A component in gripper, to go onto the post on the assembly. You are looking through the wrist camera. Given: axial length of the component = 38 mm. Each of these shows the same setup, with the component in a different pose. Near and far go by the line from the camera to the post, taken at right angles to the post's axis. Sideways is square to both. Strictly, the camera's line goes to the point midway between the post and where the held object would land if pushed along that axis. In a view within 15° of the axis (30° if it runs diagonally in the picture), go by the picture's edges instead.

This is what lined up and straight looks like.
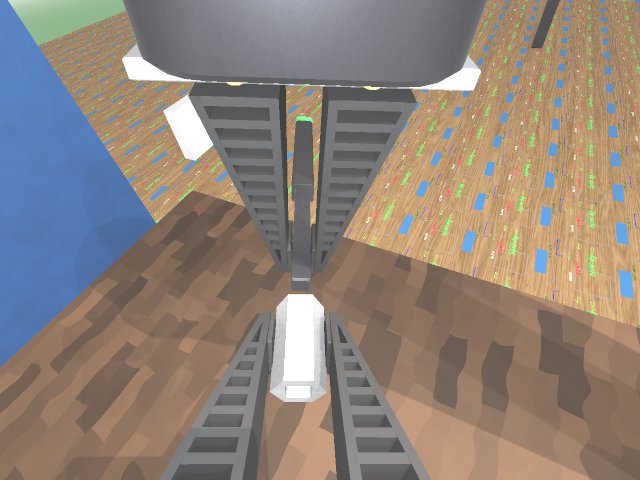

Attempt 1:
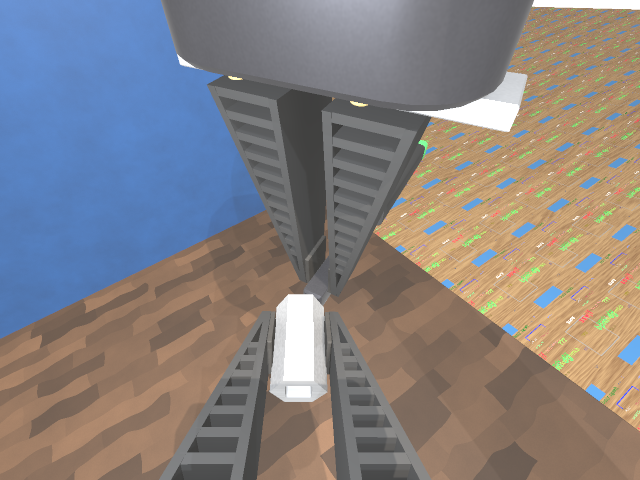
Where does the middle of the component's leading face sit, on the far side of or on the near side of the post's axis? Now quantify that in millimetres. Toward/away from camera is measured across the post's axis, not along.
far side, 1.1 mm
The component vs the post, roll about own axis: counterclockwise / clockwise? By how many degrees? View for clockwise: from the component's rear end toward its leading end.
clockwise, 1 degree
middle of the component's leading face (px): [300, 306]
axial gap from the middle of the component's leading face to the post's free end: 5.2 mm

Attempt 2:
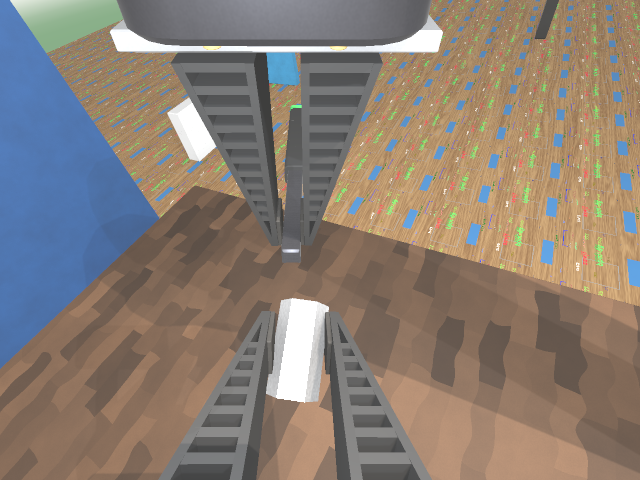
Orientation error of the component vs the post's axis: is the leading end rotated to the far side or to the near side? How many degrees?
near side, 28 degrees
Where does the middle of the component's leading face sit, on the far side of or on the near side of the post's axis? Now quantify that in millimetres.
far side, 0.2 mm
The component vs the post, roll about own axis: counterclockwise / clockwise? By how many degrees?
clockwise, 2 degrees
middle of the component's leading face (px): [305, 303]
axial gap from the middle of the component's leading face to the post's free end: 27.3 mm

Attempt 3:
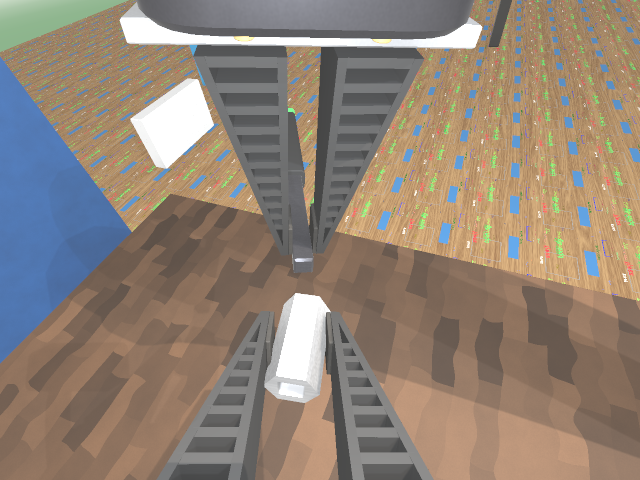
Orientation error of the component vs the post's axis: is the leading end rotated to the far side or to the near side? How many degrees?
far side, 2 degrees
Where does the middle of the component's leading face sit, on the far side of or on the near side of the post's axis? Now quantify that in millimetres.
far side, 8.9 mm
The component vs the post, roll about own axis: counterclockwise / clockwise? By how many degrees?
0 degrees
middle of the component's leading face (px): [307, 307]
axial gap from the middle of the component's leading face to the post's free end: 16.4 mm

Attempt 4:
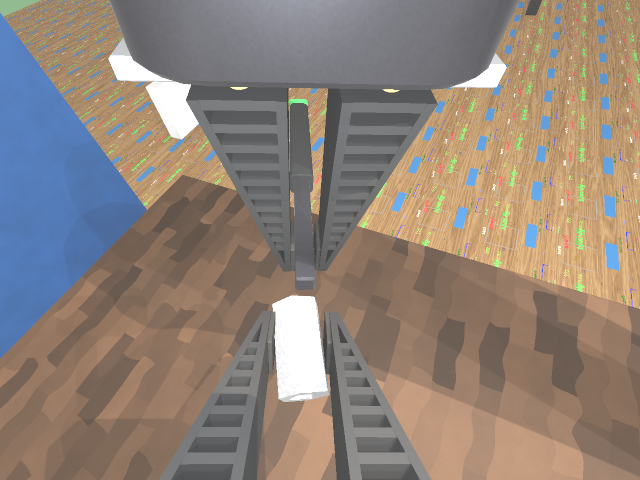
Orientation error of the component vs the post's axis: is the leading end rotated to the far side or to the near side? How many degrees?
near side, 10 degrees
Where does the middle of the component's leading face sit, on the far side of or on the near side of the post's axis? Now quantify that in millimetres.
far side, 0.4 mm
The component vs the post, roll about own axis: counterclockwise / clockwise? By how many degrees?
clockwise, 20 degrees
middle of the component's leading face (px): [295, 304]
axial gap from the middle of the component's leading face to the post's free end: 9.8 mm

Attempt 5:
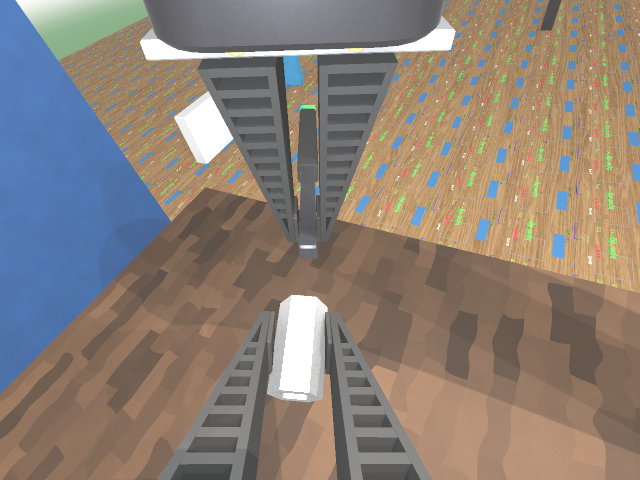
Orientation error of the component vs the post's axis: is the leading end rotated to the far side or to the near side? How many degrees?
near side, 11 degrees
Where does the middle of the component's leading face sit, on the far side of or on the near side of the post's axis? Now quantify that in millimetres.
far side, 1.2 mm
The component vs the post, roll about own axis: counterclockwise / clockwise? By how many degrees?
clockwise, 4 degrees
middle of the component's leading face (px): [303, 304]
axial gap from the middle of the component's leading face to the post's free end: 30.9 mm

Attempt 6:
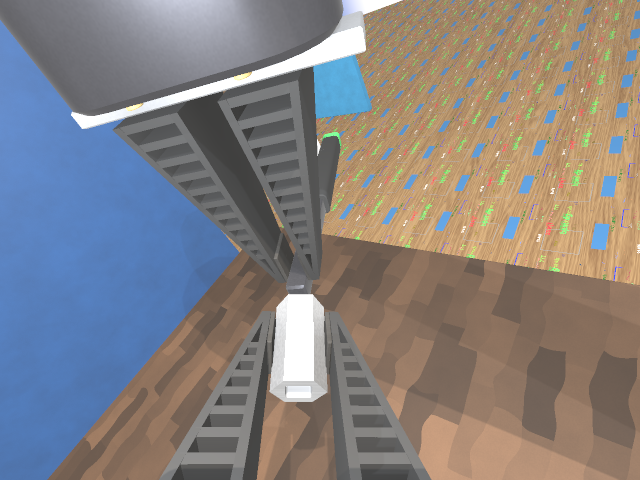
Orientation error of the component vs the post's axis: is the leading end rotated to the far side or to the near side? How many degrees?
near side, 2 degrees
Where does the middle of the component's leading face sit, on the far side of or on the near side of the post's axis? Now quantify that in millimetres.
near side, 0.8 mm
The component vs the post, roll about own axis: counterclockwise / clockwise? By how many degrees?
clockwise, 18 degrees
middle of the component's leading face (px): [300, 306]
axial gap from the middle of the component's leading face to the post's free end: 7.3 mm

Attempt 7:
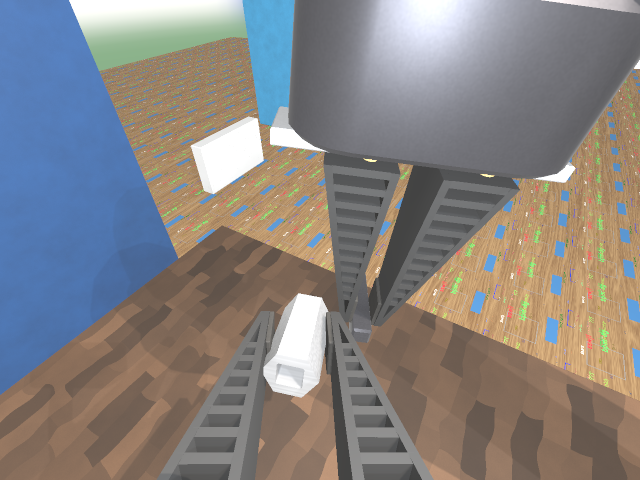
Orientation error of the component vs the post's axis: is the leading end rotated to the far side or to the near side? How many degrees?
far side, 11 degrees
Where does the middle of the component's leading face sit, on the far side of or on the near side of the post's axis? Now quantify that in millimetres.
near side, 20.1 mm
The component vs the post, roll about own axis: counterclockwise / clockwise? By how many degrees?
counterclockwise, 1 degree
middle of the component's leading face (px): [307, 311]
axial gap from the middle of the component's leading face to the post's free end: 2.3 mm
